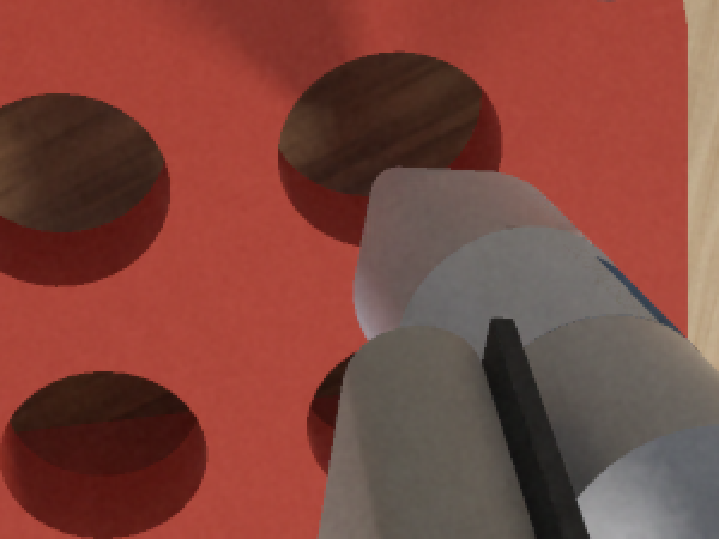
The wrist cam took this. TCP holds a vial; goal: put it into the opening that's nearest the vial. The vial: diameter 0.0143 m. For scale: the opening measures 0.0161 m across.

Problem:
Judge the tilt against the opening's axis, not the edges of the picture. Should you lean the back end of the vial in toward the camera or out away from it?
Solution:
away
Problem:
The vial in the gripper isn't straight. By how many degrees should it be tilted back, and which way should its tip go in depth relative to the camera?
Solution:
2.6°, tip toward the camera
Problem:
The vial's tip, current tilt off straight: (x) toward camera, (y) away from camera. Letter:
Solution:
y
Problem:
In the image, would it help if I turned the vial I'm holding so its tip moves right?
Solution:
Yes
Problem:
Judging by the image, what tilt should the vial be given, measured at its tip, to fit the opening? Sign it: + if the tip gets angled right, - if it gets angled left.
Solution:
11.2°
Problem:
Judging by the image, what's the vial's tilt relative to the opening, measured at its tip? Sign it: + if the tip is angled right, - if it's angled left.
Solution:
-11.2°
